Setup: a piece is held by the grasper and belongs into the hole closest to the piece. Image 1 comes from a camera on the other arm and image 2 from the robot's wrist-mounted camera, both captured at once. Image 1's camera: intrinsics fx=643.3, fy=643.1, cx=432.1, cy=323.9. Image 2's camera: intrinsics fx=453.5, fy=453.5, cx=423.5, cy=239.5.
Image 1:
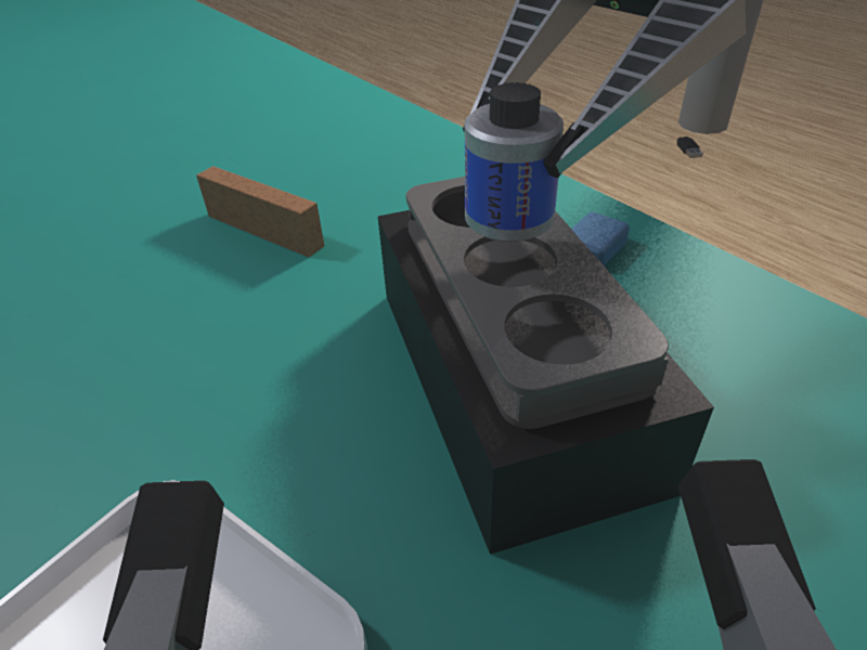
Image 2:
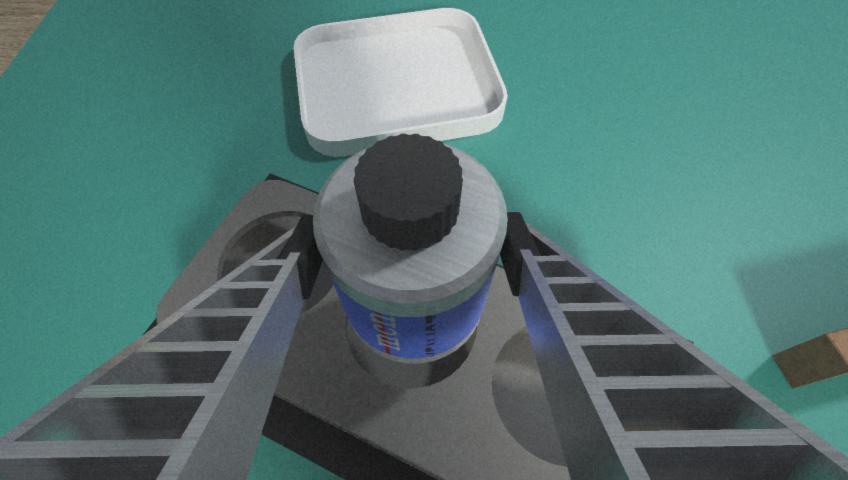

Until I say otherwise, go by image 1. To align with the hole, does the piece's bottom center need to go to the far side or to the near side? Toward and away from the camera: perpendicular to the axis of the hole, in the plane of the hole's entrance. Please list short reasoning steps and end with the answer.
Image 1: bottom at (509, 219), hole at (510, 258)
Image 2: bottom at (414, 296), hole at (411, 320)
Let g be the gap along the axis, d the offset away from image 1's camera, and s the offset to the right in image 1
s ≈ -1.3 mm
In image 1 it looks 19.5 mm out along the axis: 0.82 g + 0.58 d = 19.5
In image 2 it looks 7.5 mm out along the axis: 0.33 g - 0.76 d - 0.56 s = 7.5
Solving: g = 23.0 mm, d = 1.1 mm
=> near side
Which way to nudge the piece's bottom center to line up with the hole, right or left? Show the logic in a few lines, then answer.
Bottom at (509, 219), hole at (510, 258)
Gap along the axis ≈ 23.0 mm
Pushed straight in, it lands at (507, 257)
Its miss has a component of 2.5 px left
Scale that way ≈ 1.92 px/mm
Offset = 2.5 / 1.92 = 1.3 mm
=> right
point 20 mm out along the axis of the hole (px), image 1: (511, 225)
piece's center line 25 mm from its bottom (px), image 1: (511, 174)
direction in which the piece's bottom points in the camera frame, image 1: [0.04, 0.75, 0.66]
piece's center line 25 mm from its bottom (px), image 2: (412, 262)
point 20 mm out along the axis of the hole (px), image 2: (409, 300)
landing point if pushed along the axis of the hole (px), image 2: (416, 320)
